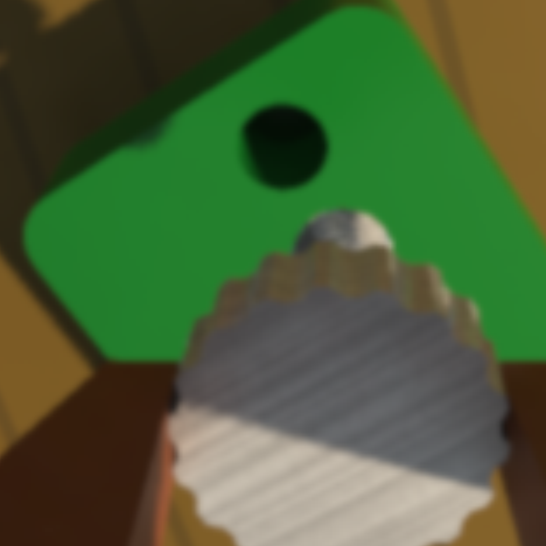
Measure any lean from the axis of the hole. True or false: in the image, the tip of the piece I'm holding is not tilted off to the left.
True
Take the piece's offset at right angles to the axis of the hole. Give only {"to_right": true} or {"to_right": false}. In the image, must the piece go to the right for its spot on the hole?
{"to_right": false}
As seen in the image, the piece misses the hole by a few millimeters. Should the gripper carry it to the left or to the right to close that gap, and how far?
To the left, 7.3 mm
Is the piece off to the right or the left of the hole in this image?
The right
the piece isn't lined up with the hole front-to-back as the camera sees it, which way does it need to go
forward, toward the camera
